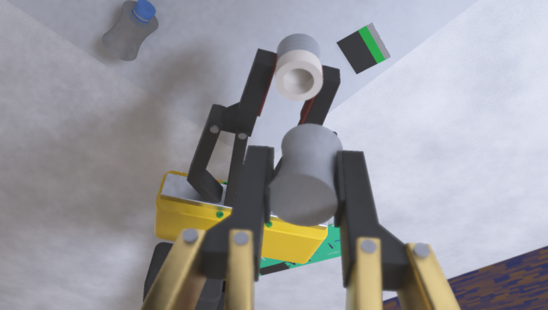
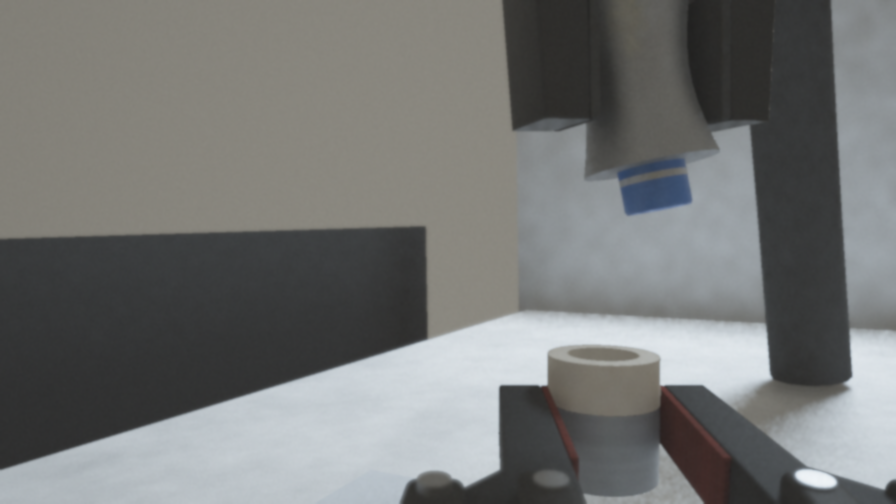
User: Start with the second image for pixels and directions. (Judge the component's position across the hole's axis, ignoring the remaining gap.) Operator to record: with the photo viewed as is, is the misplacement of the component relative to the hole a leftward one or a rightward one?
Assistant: Rightward

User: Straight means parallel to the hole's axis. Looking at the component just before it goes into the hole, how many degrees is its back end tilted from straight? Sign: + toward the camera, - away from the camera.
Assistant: -2°

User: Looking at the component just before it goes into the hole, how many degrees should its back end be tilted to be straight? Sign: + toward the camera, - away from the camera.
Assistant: +2°

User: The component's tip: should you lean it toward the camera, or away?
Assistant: away

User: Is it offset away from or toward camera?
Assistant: Toward

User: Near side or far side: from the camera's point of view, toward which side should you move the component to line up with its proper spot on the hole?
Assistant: Far side

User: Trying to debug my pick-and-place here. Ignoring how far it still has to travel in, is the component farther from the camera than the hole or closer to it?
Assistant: Closer

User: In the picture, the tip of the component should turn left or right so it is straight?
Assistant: left

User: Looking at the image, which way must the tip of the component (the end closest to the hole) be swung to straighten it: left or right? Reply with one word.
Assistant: left
